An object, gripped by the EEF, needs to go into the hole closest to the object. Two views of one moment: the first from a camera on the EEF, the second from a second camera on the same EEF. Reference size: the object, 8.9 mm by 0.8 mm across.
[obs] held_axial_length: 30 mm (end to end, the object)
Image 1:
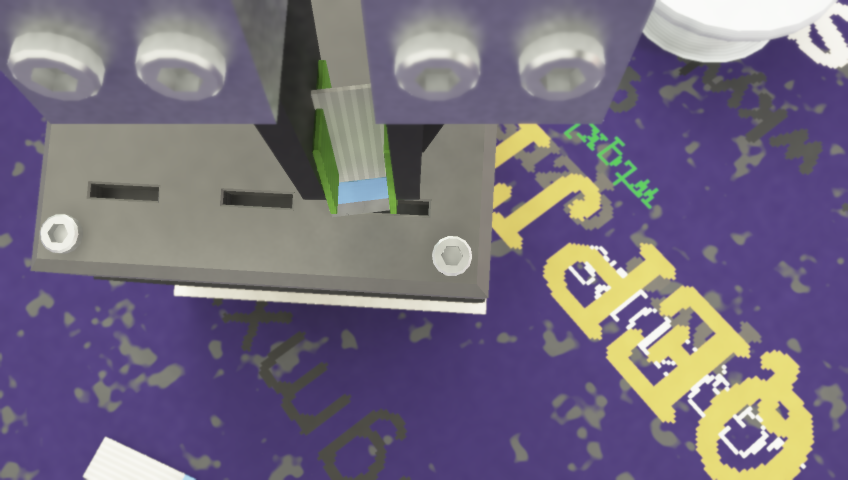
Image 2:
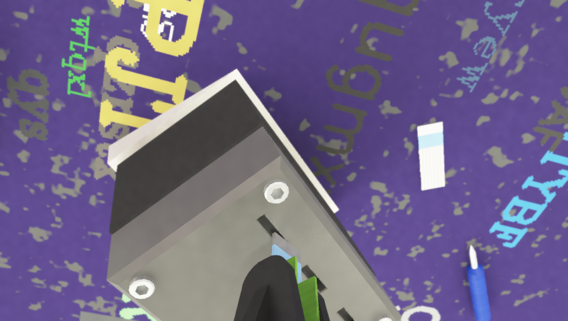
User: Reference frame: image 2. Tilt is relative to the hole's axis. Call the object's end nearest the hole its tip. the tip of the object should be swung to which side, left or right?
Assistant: left
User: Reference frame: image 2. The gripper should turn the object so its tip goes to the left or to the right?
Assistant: So the tip goes to the left.
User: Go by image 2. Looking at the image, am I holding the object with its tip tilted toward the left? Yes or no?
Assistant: No
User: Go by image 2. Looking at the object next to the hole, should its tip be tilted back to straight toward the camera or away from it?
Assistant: Its tip should be tilted back away from the camera.
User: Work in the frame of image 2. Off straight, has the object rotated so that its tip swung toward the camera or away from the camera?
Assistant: Toward the camera
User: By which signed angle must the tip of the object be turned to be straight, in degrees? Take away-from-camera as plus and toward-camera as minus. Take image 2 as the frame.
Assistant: +2.9°
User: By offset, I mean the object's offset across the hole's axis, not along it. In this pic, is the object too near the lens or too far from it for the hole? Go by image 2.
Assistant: Too far
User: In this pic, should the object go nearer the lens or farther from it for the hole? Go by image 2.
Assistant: Nearer
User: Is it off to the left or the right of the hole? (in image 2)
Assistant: right
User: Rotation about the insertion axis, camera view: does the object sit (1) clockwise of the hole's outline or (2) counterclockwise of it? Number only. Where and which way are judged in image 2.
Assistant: 2
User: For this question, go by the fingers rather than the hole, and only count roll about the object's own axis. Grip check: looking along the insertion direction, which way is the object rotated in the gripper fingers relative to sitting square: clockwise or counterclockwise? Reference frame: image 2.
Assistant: Counterclockwise
